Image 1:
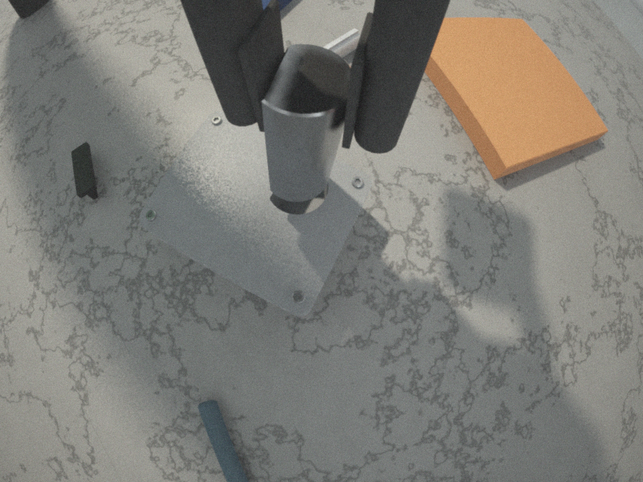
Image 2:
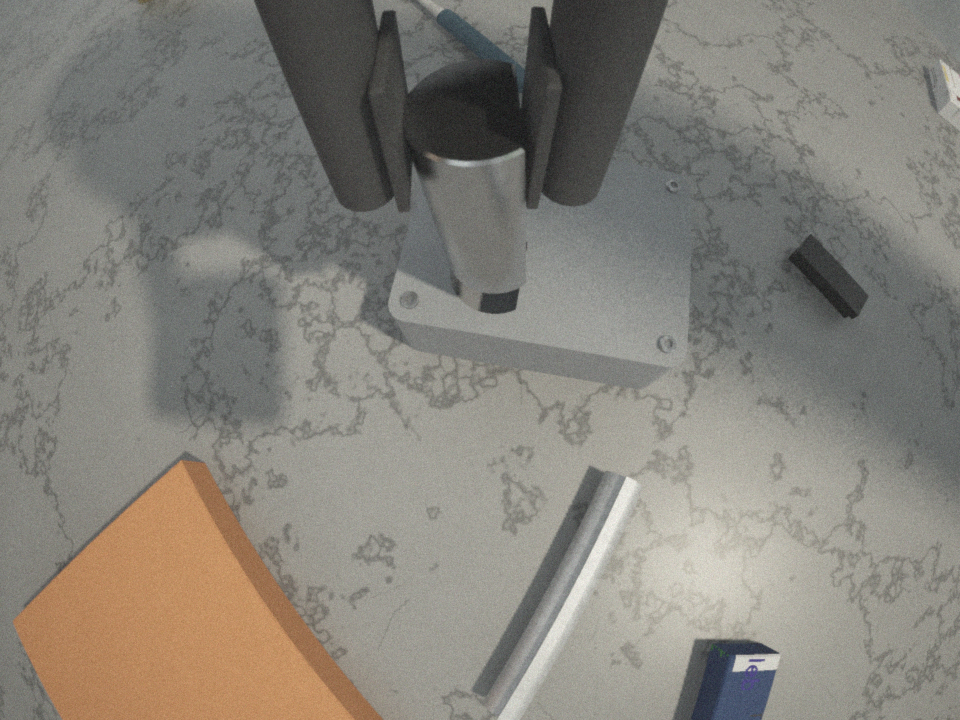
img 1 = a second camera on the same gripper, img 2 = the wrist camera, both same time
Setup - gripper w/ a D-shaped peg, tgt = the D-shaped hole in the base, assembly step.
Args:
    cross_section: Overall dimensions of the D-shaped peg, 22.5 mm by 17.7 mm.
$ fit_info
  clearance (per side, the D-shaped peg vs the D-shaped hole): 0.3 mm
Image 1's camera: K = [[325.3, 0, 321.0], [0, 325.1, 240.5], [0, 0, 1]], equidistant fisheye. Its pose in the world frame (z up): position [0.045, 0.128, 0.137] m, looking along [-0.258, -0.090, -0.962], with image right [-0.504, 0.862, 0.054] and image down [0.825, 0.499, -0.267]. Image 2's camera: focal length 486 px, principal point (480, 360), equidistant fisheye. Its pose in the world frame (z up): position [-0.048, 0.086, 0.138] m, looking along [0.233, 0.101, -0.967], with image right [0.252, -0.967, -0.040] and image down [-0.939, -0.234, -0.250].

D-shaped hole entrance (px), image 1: (297, 185)
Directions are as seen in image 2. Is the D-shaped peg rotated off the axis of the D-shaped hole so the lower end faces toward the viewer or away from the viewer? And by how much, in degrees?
0°
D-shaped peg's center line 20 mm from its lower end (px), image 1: (298, 140)
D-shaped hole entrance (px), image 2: (495, 270)
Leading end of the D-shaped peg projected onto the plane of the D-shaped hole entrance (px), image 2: (495, 269)
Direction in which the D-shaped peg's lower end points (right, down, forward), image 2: [0.09, 0.25, 0.96]
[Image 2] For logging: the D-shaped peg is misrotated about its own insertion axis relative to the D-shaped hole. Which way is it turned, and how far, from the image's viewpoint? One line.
counterclockwise 12 degrees
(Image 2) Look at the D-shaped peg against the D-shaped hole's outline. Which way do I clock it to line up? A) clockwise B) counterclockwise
A
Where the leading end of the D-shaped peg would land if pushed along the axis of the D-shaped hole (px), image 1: (297, 185)
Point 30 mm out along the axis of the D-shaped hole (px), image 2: (493, 205)
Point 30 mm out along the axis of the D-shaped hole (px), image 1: (296, 141)
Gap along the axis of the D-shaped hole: 11.3 mm
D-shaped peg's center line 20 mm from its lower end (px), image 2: (489, 201)
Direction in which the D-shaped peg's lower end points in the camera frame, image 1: [-0.10, 0.26, 0.96]
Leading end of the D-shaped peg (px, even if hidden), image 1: (296, 171)
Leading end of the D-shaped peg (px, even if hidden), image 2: (495, 249)
